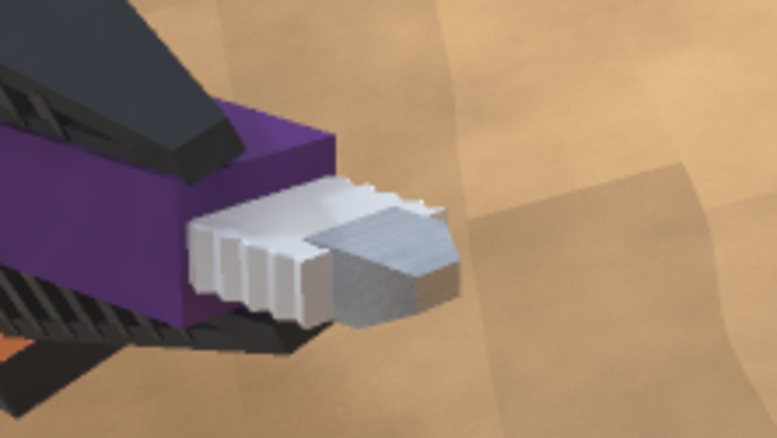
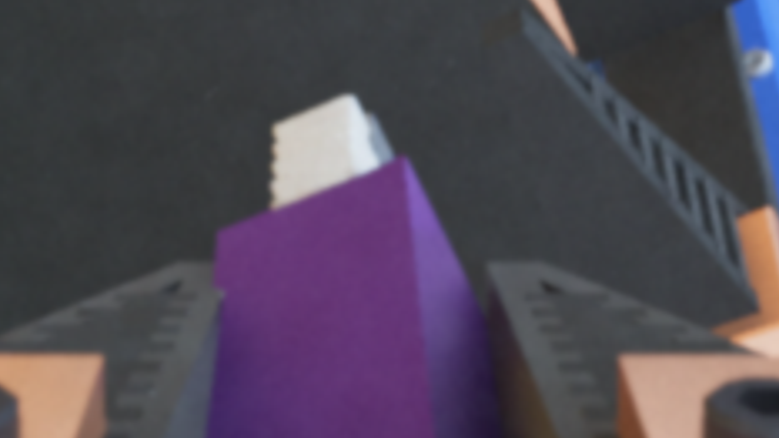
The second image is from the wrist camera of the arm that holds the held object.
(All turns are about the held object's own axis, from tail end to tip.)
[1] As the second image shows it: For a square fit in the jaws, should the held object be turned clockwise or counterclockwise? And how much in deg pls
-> clockwise, 24°

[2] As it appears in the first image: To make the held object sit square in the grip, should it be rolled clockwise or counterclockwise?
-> counterclockwise

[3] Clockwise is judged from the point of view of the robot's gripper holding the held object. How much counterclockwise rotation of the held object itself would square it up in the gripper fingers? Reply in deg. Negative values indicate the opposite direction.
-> -24

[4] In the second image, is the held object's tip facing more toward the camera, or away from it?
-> away
